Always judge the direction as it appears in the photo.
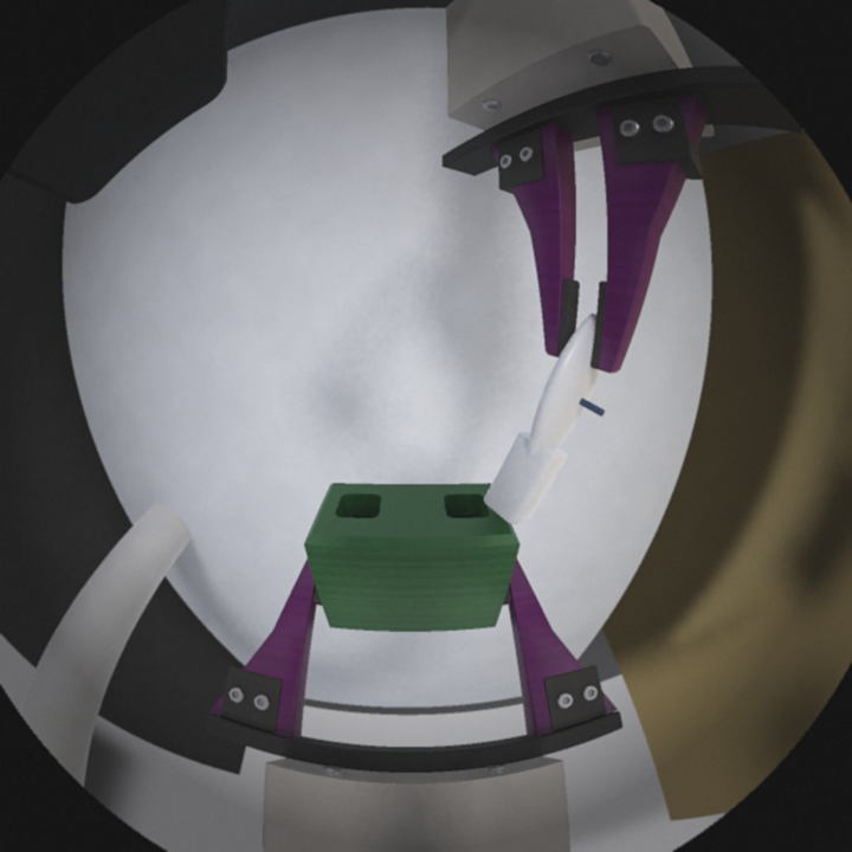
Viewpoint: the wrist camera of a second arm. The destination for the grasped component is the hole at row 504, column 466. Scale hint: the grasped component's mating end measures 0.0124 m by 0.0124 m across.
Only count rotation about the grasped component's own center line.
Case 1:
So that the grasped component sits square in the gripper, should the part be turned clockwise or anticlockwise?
Clockwise
